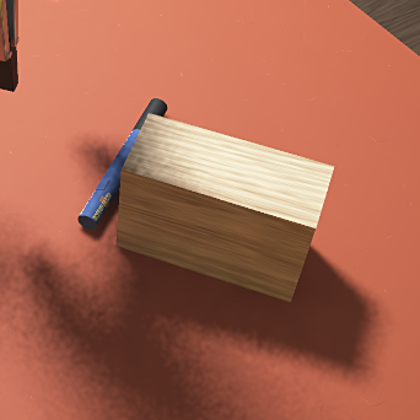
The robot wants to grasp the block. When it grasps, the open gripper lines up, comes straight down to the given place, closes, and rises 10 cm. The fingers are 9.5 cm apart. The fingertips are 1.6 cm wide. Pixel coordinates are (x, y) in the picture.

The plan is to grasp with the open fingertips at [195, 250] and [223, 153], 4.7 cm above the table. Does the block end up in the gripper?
Yes
